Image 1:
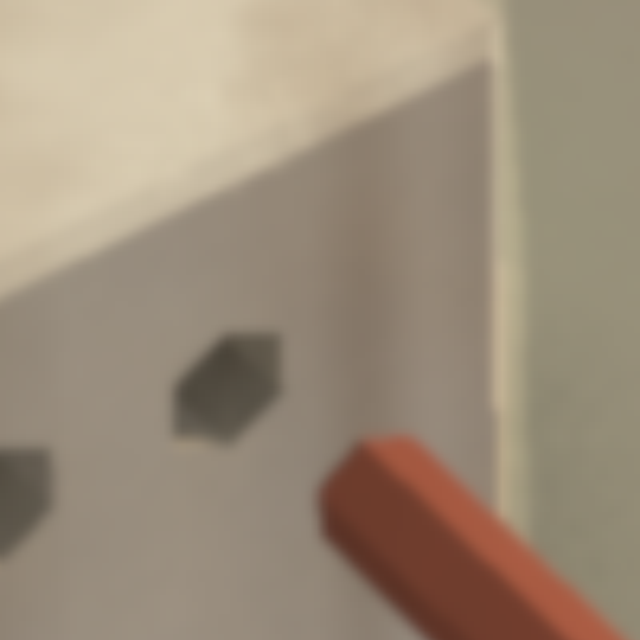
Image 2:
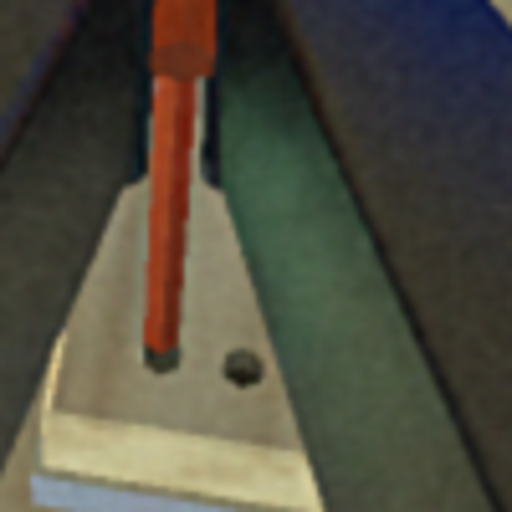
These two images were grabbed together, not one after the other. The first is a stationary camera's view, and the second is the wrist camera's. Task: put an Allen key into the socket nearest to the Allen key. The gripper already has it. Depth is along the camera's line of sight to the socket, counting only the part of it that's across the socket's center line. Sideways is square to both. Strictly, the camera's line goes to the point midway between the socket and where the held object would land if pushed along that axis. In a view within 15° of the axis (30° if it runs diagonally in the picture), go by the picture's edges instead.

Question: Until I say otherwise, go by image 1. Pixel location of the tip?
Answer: [361, 481]
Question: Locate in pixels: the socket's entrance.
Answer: [228, 390]
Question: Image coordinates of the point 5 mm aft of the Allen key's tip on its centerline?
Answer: [484, 600]
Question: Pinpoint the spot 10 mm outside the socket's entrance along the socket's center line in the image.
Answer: [469, 606]
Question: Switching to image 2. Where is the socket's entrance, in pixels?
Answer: [161, 354]
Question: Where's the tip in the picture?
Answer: [161, 335]
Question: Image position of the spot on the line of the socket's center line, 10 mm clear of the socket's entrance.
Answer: [163, 299]
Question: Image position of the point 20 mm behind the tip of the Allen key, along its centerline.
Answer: [169, 201]
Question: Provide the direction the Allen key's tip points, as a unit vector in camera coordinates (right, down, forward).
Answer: [0.00, 0.70, 0.72]
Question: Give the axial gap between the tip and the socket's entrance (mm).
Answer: 5.7
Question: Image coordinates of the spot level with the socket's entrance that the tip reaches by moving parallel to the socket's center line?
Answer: [160, 366]
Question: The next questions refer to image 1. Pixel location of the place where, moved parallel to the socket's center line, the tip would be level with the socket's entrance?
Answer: [224, 359]
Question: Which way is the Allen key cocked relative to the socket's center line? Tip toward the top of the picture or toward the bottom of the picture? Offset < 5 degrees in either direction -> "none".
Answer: none
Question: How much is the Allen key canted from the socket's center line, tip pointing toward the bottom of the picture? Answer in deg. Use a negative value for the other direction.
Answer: -2
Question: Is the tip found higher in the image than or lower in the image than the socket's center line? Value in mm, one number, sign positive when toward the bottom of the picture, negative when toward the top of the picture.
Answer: -0.5
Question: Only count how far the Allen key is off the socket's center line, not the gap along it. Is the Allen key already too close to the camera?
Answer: Yes
